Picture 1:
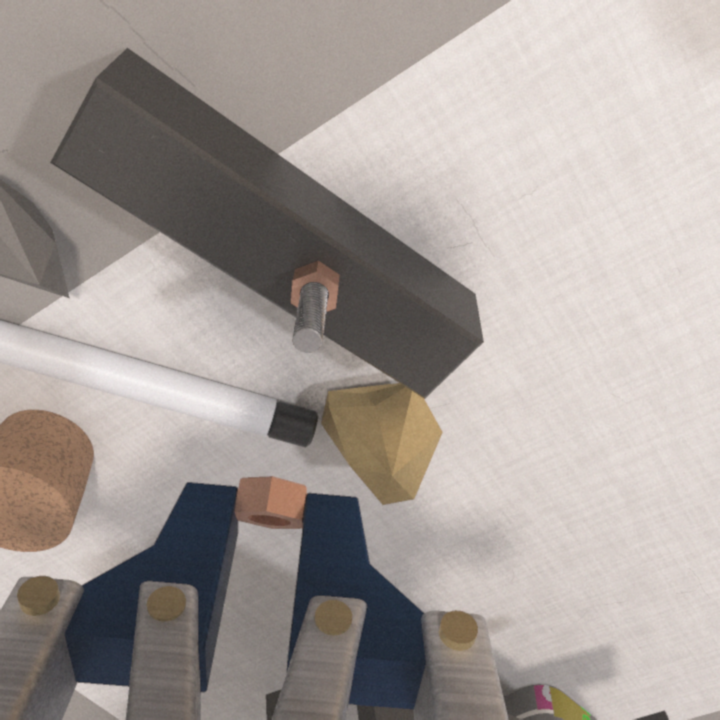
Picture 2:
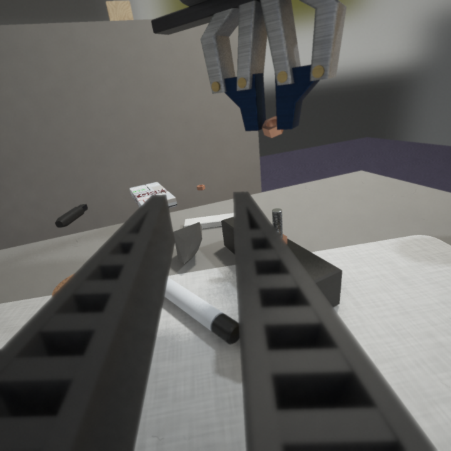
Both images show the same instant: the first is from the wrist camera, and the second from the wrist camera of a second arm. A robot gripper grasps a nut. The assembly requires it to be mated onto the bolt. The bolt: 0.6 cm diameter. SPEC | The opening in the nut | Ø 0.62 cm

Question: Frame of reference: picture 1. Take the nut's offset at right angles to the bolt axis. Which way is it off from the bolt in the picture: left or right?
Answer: Left

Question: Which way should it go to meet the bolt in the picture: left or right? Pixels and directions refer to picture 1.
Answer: Right

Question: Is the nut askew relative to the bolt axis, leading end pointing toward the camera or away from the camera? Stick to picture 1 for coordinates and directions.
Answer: Toward

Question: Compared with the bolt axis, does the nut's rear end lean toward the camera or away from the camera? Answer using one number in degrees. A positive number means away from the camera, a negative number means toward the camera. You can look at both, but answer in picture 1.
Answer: 30

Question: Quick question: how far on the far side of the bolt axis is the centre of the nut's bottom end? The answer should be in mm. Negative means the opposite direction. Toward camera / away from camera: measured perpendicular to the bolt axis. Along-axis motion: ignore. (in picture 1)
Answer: -3

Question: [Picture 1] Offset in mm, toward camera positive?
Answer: 3 mm
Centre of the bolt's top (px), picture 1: [307, 341]
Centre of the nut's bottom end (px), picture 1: [274, 486]
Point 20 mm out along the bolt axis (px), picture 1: [297, 406]
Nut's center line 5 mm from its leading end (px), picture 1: [269, 519]
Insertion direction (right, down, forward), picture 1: [0.03, -0.58, 0.81]
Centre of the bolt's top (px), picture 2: [276, 210]
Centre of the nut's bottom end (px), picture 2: [274, 131]
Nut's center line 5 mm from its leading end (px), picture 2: [272, 123]
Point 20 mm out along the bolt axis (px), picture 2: [275, 175]
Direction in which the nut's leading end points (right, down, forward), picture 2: [0.38, 0.58, 0.72]
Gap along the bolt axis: 43 mm
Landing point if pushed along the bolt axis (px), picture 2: [277, 207]
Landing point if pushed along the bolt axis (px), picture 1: [301, 326]
